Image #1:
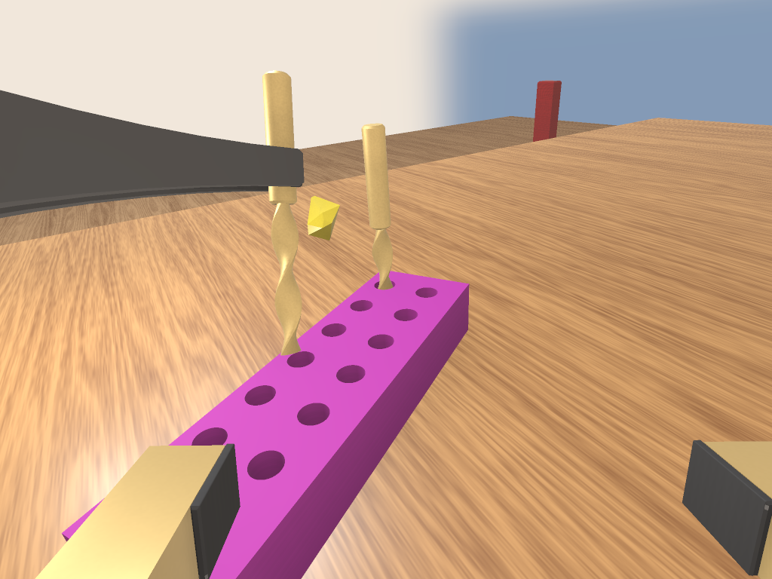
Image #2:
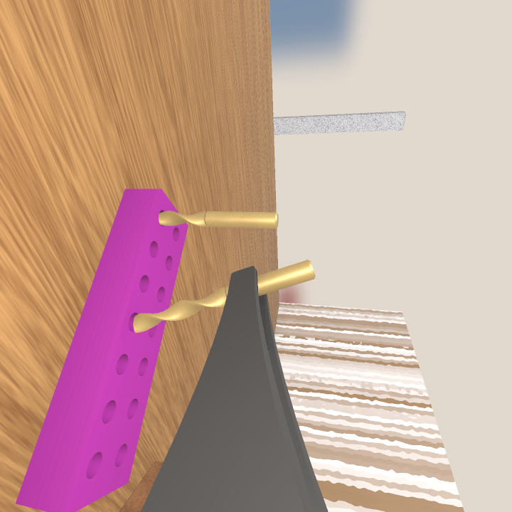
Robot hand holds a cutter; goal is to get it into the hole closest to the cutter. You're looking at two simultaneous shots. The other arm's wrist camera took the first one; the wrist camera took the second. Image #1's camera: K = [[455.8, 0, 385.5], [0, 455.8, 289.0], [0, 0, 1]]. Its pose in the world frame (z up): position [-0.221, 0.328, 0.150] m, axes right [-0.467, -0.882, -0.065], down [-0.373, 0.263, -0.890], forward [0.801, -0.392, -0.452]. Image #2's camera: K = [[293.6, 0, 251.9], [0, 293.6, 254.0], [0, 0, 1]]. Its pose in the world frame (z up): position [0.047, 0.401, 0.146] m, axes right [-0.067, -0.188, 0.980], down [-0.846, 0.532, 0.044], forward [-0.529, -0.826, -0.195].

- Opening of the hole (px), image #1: (300, 359)
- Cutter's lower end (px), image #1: (290, 352)
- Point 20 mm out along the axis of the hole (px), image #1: (292, 315)
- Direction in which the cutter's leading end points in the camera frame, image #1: [0.03, 0.99, 0.11]
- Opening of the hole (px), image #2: (134, 321)
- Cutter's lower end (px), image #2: (136, 324)
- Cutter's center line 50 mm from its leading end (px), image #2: (216, 299)
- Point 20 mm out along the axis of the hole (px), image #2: (165, 325)
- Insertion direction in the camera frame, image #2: [-0.98, -0.04, 0.19]
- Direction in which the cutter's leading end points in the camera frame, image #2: [-0.93, 0.31, 0.18]
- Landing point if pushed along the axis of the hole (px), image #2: (130, 323)
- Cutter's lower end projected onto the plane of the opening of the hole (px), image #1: (292, 359)
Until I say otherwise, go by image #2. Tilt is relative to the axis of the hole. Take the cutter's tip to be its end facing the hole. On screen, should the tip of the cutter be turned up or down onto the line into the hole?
up
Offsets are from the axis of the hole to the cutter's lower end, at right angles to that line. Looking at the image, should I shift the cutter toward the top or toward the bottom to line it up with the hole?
Shift it toward the top of the image.
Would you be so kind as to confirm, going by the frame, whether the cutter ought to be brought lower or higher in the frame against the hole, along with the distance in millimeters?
Higher, 1.2 mm
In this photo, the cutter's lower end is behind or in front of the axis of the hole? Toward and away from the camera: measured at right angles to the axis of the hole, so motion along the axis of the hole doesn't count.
In front
